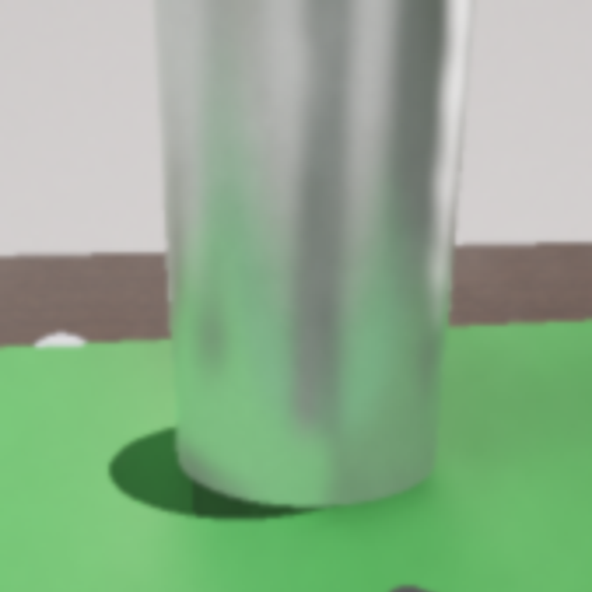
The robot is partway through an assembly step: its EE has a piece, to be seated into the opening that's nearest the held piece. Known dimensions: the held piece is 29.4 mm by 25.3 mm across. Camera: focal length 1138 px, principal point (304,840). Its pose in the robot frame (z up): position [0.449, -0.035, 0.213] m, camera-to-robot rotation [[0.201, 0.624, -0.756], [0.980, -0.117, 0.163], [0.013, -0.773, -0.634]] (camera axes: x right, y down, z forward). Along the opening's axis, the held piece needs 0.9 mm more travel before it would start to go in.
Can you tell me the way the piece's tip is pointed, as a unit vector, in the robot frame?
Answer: [0.00, 0.00, -1.00]

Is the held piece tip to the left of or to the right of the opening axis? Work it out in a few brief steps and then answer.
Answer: Tip at (307,453), opening at (241,465)
Gap along the axis ≈ 0.9 mm
Pushed straight in, it lands at (307,462)
Its miss has a component of 66.0 px to the right
Scale that way ≈ 10.14 px/mm
Offset = 66.0 / 10.14 = 6.5 mm
=> right

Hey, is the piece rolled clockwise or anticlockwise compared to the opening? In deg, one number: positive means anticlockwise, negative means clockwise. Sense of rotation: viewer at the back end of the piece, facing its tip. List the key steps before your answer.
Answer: Across its tip, its midline runs from (181,465) to (426,442)
Matched to the opening, that would run from (180,461) to (429,445)
So it's rolled about 5° anticlockwise
=> 5

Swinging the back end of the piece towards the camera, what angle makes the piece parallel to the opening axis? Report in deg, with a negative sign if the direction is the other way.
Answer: 0

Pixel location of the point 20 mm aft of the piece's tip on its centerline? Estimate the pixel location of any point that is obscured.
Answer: (310,227)

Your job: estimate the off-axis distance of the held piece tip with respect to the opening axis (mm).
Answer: 6.6
